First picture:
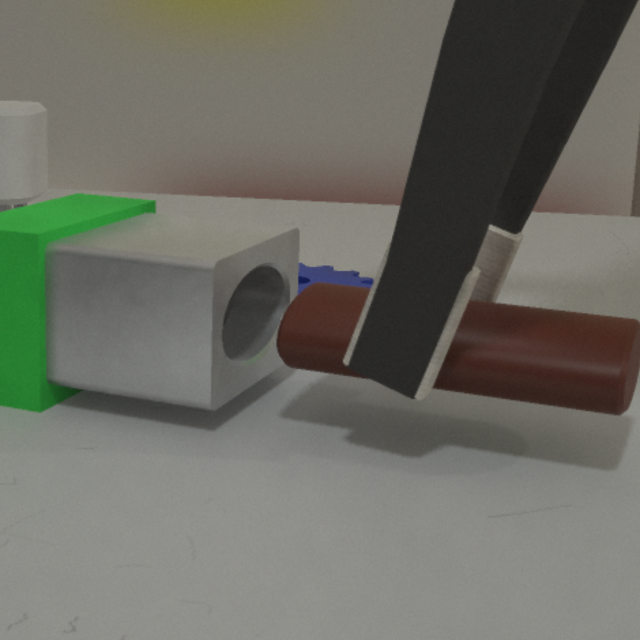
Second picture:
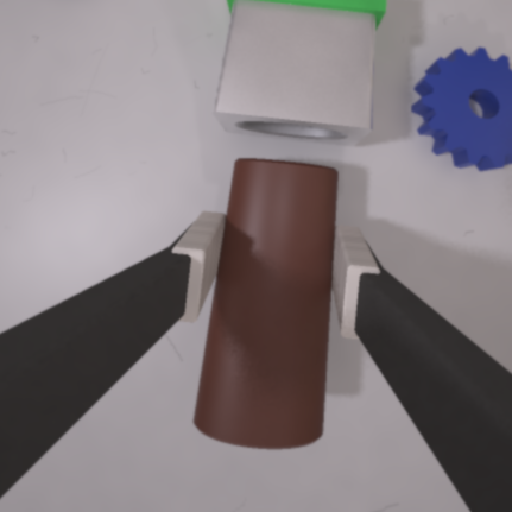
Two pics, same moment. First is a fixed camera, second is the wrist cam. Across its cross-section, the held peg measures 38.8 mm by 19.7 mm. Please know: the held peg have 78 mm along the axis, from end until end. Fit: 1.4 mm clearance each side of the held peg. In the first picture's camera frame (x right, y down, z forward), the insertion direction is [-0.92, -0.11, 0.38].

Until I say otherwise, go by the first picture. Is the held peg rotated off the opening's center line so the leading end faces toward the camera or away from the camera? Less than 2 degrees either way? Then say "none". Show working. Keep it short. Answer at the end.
Leading end at [304, 323]
50 mm back along its center line: [509, 350]
If it were straight, that would be at [509, 350]
The difference has a component of 0.1 px away from the camera
At about 0.78 px/mm, that's 0.1 / 0.78 = 0.1 mm
Its tail end leans asin(0.1 / 50) = 0° that way
Answer: none

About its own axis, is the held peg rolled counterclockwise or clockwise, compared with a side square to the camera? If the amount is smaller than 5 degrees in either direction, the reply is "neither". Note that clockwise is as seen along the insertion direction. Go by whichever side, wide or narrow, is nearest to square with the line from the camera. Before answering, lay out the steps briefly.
Across its leading end, its midline runs from [302, 357] to [305, 289]
Square to the camera, that would run from [299, 358] to [308, 288]
So it's rolled about 15° counterclockwise
Answer: counterclockwise

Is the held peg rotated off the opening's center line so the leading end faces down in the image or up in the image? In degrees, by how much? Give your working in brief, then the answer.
Leading end at [304, 323]
50 mm back along its center line: [509, 350]
If it were straight, that would be at [509, 350]
The difference has a component of 0.3 px down in the image
At about 4.38 px/mm, that's 0.3 / 4.38 = 0.1 mm
Its tail end leans asin(0.1 / 50) = 0° that way
Answer: 0 degrees

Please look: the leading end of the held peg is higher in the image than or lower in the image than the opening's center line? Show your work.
Leading end at [304, 323], opening at [258, 313]
Gap along the axis ≈ 12.2 mm
Pushed straight in, it lands at [257, 317]
Its miss has a component of 4.2 px down in the image
Scale that way ≈ 4.04 px/mm
Offset = 4.2 / 4.04 = 1.0 mm
Answer: lower
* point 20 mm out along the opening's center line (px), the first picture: [334, 323]
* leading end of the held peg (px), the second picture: [287, 163]
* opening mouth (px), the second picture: [291, 131]
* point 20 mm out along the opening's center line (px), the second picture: [285, 185]
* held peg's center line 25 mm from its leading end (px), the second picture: [279, 236]
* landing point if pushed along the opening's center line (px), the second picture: [290, 131]
